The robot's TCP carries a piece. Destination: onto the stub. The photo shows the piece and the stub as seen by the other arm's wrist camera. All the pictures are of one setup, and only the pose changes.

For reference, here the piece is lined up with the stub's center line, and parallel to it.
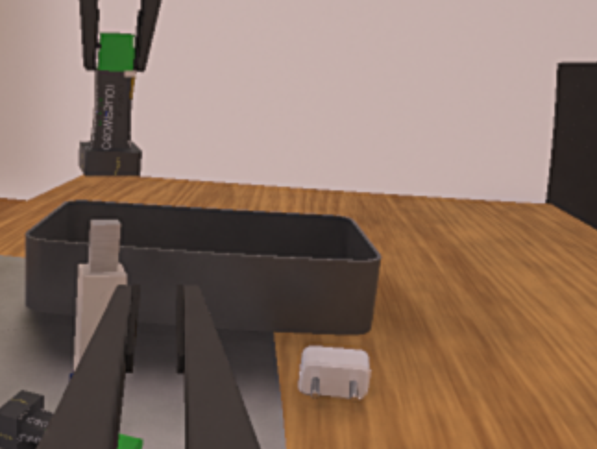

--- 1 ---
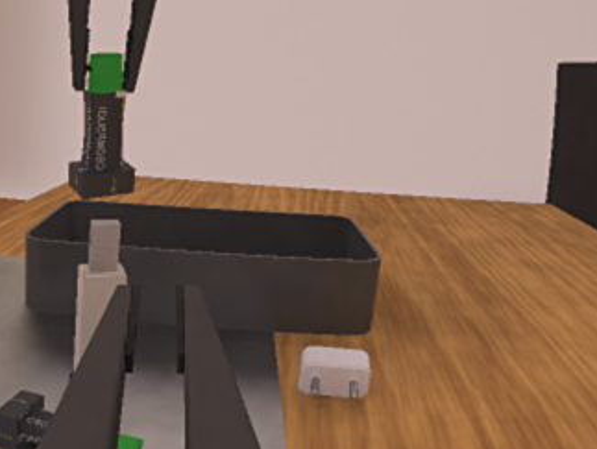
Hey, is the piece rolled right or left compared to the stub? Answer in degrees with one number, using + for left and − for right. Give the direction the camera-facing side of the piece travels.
-13
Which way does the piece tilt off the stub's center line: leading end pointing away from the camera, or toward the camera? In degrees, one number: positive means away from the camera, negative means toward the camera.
4
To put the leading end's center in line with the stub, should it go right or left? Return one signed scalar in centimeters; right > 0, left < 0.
0.3
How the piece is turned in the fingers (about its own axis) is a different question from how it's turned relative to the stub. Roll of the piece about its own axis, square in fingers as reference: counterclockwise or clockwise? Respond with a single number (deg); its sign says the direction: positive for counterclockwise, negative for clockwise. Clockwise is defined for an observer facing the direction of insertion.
12
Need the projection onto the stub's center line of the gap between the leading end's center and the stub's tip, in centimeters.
1.5 cm

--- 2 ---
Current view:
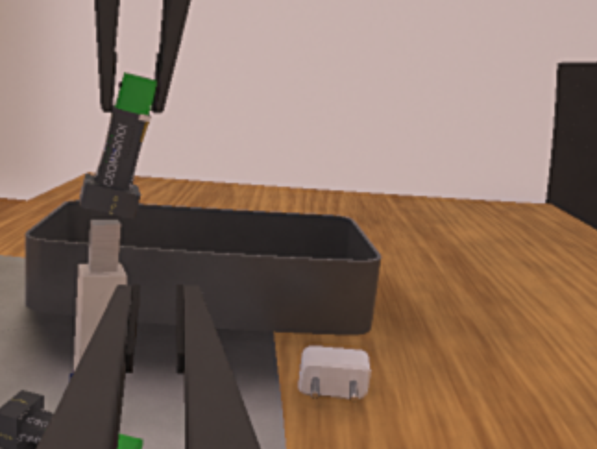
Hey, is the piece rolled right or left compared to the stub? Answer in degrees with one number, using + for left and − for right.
10
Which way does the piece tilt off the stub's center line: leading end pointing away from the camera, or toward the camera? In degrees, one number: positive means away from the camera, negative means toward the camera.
-4
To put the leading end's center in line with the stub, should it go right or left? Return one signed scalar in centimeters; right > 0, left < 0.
0.0
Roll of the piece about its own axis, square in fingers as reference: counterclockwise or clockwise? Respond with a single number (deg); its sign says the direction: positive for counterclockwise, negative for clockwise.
-9
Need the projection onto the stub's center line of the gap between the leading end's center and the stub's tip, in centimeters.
0.7 cm

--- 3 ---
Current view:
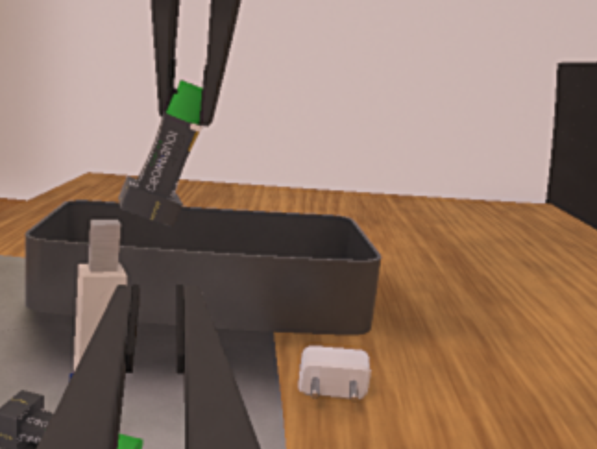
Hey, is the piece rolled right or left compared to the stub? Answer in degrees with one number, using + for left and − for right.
10
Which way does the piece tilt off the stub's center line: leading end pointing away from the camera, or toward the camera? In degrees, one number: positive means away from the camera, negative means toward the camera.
-4
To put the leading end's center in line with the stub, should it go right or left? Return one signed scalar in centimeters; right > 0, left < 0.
-1.7
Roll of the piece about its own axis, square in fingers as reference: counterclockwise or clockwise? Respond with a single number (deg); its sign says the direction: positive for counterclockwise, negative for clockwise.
31
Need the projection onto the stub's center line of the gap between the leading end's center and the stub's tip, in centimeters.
0.7 cm

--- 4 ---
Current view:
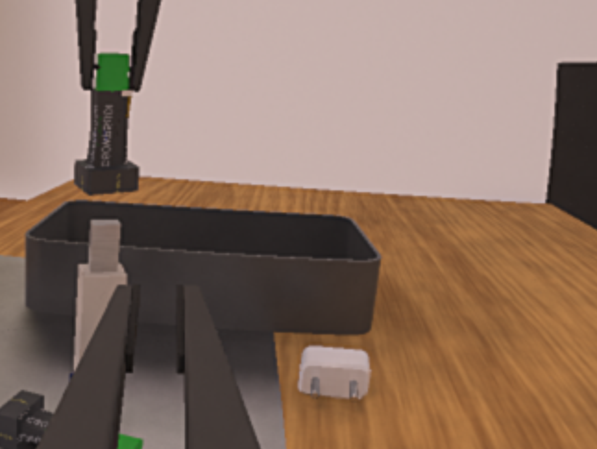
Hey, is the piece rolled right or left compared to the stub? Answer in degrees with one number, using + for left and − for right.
-13
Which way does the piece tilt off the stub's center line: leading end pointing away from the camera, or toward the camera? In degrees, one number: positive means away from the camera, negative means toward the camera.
0
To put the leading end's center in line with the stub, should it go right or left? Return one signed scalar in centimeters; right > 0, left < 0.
0.1
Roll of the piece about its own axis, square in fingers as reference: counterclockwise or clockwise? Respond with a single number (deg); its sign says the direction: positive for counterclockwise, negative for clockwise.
13
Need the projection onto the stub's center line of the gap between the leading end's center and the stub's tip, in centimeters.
1.5 cm

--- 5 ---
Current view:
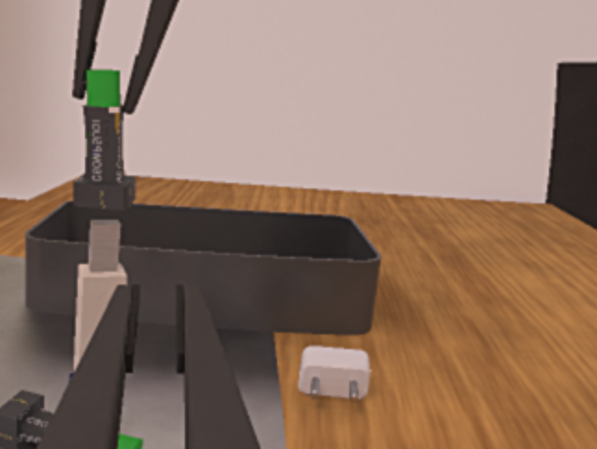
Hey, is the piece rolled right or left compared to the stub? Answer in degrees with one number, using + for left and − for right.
30
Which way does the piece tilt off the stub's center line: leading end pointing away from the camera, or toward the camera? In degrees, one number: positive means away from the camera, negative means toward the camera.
-2
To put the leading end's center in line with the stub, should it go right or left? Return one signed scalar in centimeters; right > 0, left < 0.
0.1
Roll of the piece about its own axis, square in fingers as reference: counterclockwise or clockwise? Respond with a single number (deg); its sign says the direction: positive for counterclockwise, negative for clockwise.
0
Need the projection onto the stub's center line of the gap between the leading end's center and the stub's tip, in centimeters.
0.7 cm
